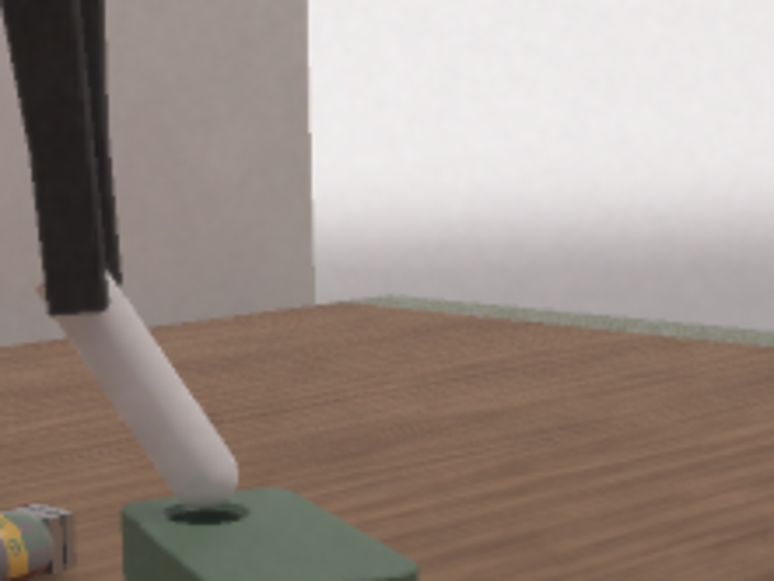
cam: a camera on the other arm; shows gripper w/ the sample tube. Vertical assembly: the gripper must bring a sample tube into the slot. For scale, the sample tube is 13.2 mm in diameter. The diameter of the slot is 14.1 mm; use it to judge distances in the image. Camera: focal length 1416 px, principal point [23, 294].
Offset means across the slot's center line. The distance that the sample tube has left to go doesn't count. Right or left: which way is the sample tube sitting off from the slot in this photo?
right
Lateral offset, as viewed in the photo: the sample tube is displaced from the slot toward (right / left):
Right
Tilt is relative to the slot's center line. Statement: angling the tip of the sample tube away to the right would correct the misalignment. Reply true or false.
false
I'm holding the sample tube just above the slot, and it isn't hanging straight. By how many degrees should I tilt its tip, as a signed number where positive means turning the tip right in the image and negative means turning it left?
-31.8°
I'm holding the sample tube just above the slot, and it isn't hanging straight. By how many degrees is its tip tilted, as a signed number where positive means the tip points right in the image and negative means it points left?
31.8°
